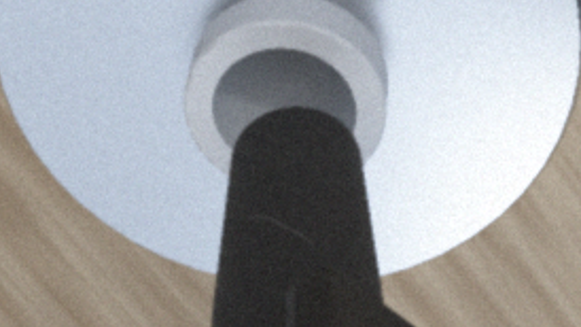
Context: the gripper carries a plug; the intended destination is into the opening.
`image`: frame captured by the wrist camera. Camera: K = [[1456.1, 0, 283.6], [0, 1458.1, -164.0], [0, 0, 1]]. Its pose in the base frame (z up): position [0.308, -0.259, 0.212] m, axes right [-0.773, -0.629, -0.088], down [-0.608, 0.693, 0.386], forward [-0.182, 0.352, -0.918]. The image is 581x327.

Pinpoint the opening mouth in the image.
[284, 111]
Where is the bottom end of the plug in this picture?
[296, 164]
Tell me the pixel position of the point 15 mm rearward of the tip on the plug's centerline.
[297, 254]
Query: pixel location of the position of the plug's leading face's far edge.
[288, 220]
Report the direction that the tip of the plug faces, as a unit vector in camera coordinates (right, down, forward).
[0.00, -0.34, 0.94]
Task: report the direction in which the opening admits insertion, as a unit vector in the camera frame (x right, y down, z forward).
[0.09, -0.39, 0.92]
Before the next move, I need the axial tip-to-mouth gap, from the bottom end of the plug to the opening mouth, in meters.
0.0102 m
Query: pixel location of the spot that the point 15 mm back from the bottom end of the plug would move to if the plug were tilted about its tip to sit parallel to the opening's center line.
[283, 261]
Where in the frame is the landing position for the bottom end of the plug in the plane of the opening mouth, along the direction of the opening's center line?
[303, 107]
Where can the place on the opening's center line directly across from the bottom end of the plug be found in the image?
[275, 167]
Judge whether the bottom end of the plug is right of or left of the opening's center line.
right
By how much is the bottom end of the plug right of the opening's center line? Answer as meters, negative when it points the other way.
+0.0021
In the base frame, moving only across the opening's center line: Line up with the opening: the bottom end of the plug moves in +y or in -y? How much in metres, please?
+y, 0.0018 m
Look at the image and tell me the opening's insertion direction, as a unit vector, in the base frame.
[0.00, 0.00, -1.00]
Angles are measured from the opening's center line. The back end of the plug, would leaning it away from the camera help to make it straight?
Yes
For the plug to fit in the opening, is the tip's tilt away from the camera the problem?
Yes
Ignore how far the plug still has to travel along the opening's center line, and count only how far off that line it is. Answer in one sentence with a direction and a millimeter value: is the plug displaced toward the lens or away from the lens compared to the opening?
It is displaced 0.8 mm toward the lens.
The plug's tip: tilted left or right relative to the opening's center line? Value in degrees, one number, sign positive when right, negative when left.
-5
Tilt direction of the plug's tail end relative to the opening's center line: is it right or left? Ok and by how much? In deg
right, 5°
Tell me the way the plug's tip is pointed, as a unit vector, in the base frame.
[0.03, 0.10, -0.99]
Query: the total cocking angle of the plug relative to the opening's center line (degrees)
6°
